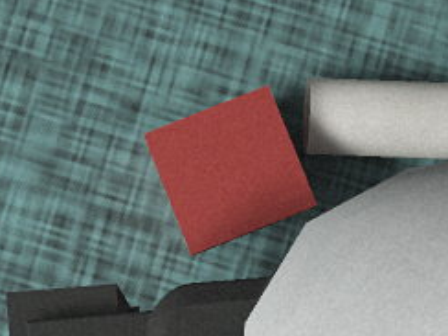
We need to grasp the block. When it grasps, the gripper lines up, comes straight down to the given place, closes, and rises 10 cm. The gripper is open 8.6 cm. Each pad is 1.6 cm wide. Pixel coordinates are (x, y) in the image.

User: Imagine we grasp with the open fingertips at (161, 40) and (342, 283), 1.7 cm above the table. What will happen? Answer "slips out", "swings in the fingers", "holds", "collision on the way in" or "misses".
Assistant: holds
